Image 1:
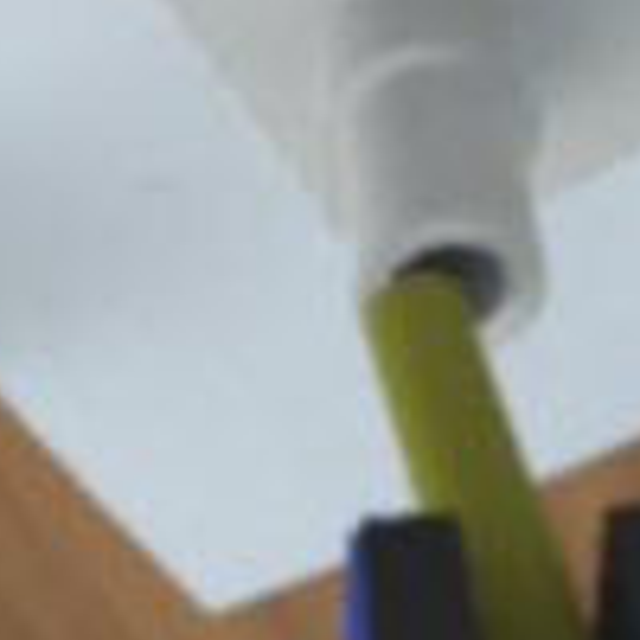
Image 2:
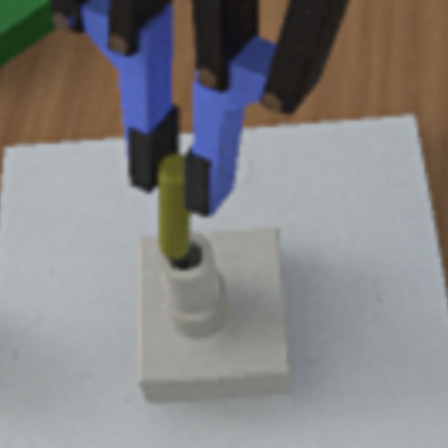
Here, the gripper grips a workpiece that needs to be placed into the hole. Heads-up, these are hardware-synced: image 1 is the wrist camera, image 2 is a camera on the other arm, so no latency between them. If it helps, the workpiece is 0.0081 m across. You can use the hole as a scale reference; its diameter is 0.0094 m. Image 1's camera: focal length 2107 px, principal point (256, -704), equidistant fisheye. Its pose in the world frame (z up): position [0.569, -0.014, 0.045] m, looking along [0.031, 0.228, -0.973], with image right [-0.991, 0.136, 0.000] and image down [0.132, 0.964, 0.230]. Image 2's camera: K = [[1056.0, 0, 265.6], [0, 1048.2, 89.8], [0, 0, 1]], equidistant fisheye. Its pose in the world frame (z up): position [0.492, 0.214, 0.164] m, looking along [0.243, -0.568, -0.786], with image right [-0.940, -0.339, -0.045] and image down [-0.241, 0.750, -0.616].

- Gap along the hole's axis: 2.0 mm

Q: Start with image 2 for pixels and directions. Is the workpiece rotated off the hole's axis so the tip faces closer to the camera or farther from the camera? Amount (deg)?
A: 5° farther

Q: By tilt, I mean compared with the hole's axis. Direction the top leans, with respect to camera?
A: Toward the camera.
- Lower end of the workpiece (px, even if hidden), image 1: (412, 308)
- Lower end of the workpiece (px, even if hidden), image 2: (174, 246)
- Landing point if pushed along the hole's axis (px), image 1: (410, 292)
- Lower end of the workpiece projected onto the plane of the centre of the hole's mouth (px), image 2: (175, 250)

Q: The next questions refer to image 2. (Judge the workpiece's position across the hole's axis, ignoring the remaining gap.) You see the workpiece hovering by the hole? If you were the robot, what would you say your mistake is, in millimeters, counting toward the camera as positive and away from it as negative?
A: -2.2 mm

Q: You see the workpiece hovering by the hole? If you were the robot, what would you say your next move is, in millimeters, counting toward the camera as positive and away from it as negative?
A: +2.2 mm
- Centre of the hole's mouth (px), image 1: (451, 292)

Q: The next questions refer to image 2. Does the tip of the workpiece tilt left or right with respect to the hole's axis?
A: Left

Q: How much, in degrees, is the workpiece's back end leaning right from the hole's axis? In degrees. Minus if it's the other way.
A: +7
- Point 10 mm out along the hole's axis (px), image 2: (180, 236)
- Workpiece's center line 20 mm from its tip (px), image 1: (471, 484)
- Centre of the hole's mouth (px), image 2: (184, 254)
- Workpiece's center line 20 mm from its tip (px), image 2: (175, 212)

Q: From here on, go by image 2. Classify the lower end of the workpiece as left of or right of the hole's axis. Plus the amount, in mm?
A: 2.3 mm left

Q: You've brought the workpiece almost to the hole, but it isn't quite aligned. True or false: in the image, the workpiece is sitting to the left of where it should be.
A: True
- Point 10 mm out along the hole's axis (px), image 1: (461, 377)
